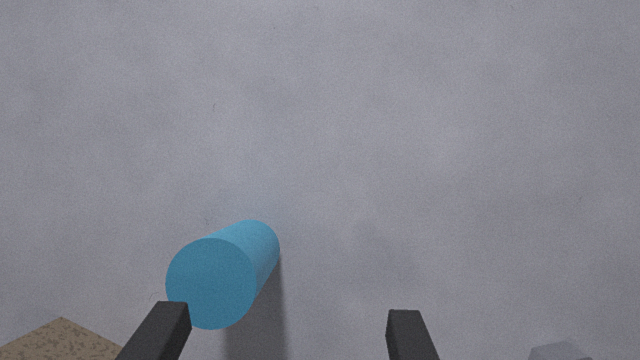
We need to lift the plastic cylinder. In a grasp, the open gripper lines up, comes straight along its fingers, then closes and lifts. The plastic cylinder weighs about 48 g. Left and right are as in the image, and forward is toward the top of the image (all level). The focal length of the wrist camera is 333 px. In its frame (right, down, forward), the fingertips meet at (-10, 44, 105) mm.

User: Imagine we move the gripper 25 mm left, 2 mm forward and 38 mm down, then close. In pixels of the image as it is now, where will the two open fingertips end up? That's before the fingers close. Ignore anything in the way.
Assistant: (167, 276) and (311, 281)

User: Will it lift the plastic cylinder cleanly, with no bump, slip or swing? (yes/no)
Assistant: yes

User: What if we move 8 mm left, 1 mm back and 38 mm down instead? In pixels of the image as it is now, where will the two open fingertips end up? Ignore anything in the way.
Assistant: (207, 283) and (352, 288)

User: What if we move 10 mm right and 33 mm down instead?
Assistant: (245, 285) and (395, 290)

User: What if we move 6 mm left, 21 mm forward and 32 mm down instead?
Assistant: (207, 235) and (357, 240)

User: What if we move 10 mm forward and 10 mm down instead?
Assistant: (202, 275) and (381, 281)

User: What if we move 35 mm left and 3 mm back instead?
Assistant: (79, 325) and (274, 332)

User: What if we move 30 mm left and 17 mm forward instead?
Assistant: (95, 261) and (290, 268)

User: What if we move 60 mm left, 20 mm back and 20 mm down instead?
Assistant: (51, 348) and (215, 354)
